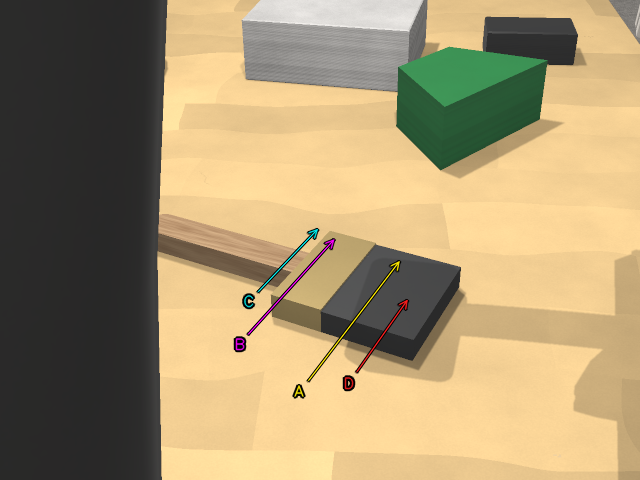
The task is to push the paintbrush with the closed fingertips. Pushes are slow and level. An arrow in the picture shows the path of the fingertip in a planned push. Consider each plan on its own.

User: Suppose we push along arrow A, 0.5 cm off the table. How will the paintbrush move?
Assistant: It slides, and turns counterclockwise by about 40° (seen from above).

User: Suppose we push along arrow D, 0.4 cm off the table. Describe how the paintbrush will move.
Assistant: It slides, and turns counterclockwise by about 25° (seen from above).
